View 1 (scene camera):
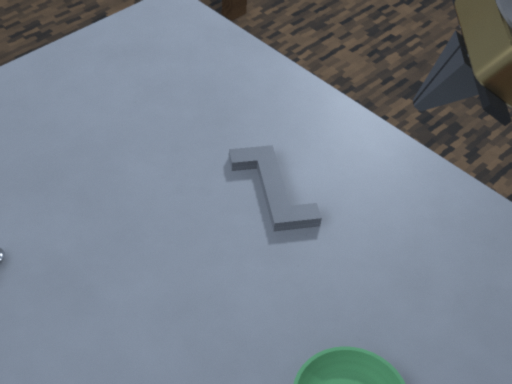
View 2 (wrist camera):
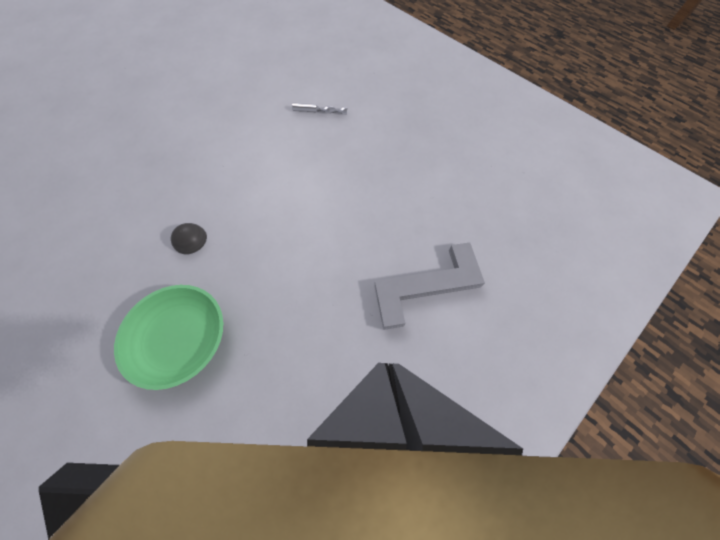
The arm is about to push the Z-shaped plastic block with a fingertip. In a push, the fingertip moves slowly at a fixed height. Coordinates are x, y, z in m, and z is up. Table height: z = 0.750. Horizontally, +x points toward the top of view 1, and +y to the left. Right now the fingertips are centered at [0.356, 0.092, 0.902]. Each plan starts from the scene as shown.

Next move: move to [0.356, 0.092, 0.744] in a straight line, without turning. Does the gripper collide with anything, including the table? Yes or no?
Yes

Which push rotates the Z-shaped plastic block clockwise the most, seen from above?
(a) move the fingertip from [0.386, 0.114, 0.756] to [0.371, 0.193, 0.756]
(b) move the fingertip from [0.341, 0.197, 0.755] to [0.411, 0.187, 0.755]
(a)

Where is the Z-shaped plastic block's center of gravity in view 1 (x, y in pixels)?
[273, 186]
